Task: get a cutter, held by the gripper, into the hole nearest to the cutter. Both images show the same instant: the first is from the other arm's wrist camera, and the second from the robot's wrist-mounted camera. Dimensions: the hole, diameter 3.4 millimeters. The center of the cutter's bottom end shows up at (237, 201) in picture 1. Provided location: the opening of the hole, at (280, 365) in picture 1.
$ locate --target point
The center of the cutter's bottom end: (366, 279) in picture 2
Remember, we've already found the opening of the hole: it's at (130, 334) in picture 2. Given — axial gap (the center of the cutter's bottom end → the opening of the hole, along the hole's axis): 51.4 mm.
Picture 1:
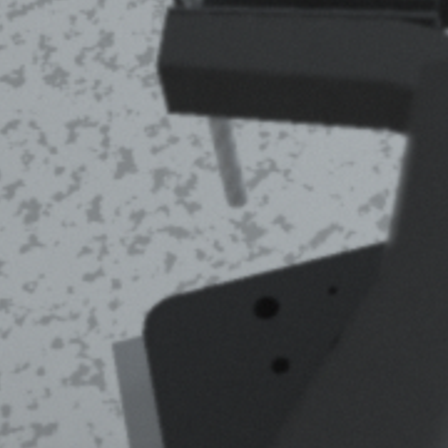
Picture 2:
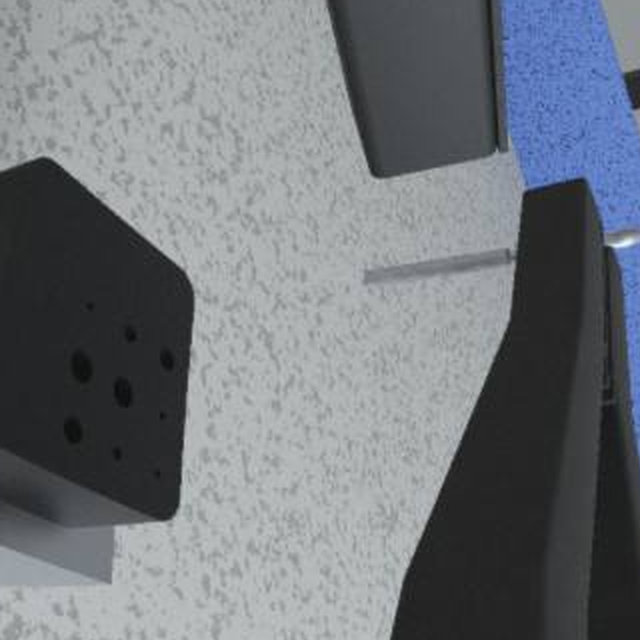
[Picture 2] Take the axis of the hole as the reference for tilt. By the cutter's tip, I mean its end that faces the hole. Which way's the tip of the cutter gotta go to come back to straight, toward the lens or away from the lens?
Away
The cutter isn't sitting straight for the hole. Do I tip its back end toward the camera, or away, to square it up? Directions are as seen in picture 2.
Toward
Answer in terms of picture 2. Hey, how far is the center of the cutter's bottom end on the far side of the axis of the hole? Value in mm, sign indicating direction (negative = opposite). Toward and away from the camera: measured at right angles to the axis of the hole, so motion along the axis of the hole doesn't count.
-0.6
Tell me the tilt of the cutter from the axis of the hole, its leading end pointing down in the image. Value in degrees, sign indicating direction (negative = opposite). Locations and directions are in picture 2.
-4.4
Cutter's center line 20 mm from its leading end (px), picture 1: (216, 107)
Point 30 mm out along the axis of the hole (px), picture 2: (260, 305)
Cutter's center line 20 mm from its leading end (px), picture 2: (481, 261)
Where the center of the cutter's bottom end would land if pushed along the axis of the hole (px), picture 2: (128, 333)
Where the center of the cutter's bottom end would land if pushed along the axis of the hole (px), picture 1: (281, 368)
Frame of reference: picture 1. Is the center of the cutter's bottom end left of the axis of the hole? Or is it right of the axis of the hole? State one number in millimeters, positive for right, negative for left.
+0.1
